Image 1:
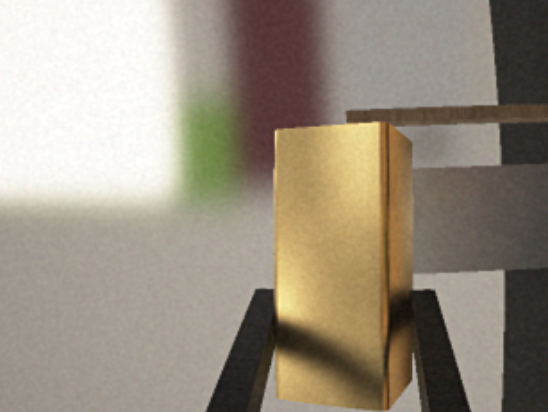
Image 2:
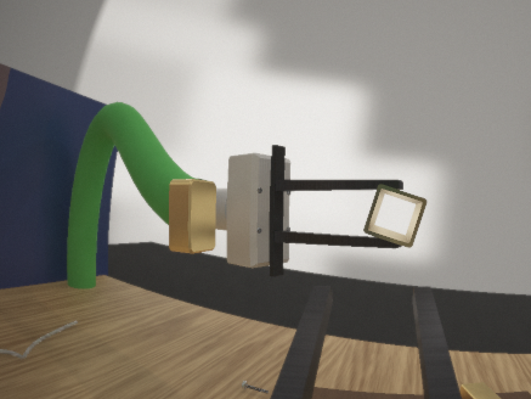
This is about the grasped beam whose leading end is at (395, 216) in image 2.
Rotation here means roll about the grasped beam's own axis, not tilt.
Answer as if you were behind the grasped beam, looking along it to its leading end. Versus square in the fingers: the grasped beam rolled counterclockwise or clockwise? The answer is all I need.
counterclockwise
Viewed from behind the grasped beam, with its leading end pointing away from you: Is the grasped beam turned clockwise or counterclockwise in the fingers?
counterclockwise
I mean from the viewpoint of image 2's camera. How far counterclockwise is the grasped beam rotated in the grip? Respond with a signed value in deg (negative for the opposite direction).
-17
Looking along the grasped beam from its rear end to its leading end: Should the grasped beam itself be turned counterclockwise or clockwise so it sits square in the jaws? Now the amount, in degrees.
clockwise, 17°
